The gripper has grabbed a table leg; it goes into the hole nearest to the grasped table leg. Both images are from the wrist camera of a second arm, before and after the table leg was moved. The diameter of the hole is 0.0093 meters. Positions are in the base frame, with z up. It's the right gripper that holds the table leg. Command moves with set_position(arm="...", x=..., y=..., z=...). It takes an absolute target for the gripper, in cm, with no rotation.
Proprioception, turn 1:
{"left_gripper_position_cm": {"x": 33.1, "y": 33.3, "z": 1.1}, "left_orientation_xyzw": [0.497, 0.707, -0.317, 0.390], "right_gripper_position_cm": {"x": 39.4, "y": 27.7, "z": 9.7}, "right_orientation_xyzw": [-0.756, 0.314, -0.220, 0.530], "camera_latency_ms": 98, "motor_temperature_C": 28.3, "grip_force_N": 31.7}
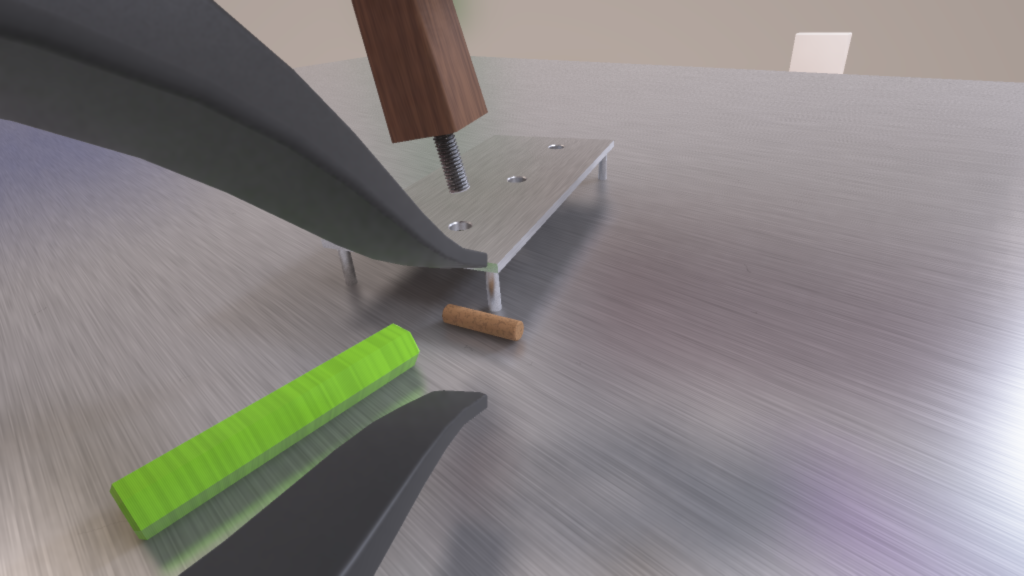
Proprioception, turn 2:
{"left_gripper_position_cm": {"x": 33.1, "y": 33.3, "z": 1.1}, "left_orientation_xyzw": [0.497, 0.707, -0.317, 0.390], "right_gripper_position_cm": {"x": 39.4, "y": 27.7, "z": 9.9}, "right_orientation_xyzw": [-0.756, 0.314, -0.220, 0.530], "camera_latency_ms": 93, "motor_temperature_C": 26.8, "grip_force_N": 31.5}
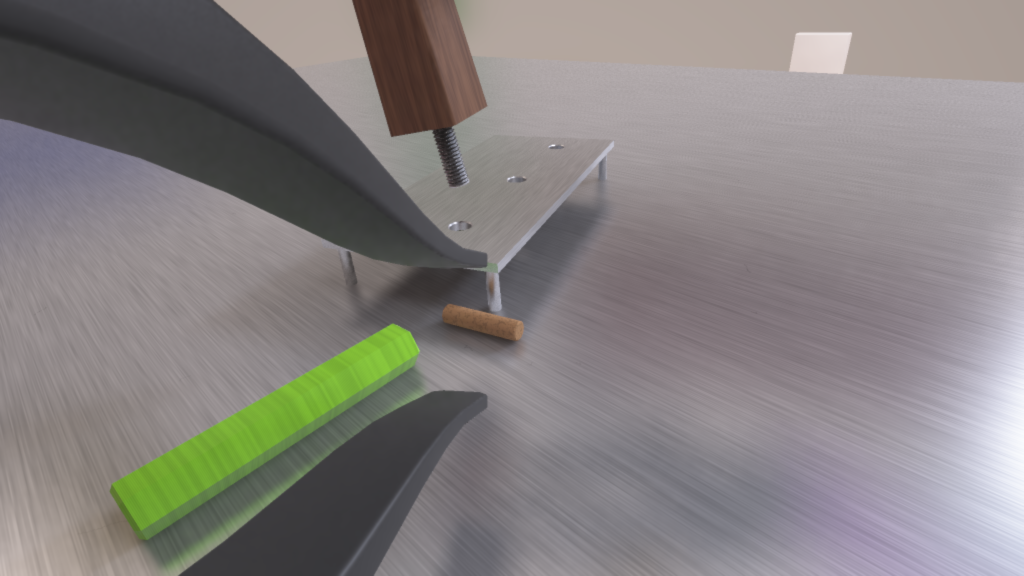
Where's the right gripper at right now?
{"x": 39.4, "y": 27.7, "z": 9.9}
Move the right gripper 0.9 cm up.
set_position(arm="right", x=39.4, y=27.7, z=10.8)
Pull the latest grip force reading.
31.5 N
